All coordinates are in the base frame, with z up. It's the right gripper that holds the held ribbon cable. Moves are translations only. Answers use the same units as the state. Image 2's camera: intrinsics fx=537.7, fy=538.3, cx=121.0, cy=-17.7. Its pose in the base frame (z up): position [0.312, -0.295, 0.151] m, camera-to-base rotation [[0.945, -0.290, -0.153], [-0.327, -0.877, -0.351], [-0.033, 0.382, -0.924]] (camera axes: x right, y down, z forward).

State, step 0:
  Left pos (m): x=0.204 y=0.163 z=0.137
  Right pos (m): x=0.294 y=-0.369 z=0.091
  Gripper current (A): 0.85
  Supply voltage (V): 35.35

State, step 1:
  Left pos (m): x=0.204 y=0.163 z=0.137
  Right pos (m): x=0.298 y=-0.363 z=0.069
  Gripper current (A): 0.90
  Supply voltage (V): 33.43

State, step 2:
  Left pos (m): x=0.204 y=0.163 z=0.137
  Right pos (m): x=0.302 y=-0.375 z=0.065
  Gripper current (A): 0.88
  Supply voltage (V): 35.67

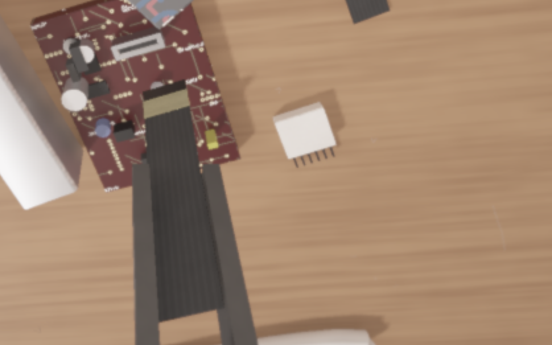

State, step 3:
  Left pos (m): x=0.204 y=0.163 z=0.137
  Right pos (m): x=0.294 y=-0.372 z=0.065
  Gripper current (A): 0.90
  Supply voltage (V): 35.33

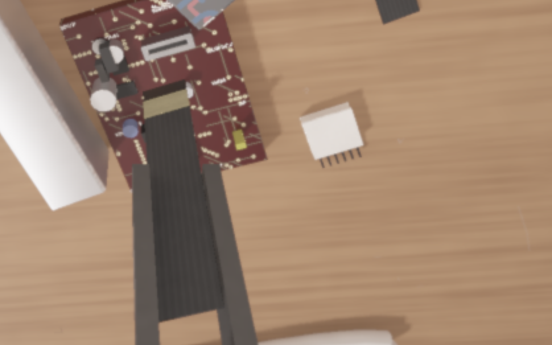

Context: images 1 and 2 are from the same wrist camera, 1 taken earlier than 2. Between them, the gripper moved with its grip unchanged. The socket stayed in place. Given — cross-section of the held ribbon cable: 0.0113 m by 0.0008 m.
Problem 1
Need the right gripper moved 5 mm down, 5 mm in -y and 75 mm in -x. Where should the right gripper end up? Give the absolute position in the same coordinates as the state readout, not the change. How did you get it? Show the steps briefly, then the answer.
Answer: Now at x=0.294 y=-0.372 z=0.065
Move by x=-0.075 y=-0.005 z=-0.005
x: 0.294 - 0.075 = 0.219
y: -0.372 - 0.005 = -0.377
z: 0.065 - 0.005 = 0.060
So: x=0.219 y=-0.377 z=0.060
